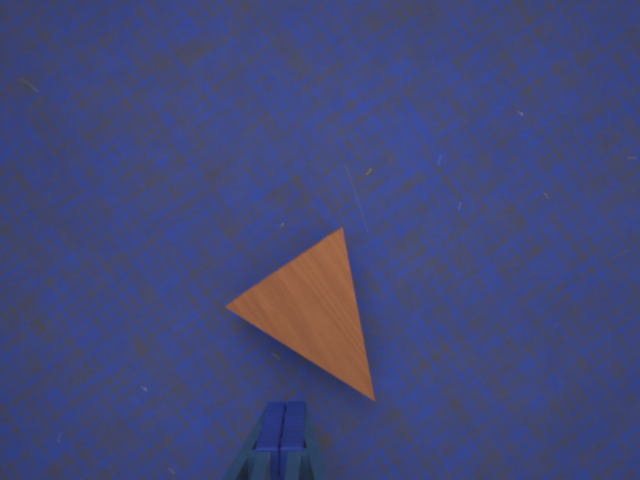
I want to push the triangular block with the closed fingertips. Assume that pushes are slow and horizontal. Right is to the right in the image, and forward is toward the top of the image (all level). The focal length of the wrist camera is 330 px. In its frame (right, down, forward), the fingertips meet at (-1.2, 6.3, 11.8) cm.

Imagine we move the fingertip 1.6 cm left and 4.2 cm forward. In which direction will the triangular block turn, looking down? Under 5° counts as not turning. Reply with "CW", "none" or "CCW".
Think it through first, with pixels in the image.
The push goes from (286, 415) to (241, 298).
In the image, it goes mostly up.
The center of mass is at (314, 305).
The push's line passes left of the center of mass.
Pushing up, left of the center of mass, turns it clockwise.
Answer: CW

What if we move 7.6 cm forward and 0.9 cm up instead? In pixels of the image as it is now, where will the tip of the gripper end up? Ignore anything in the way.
(284, 200)
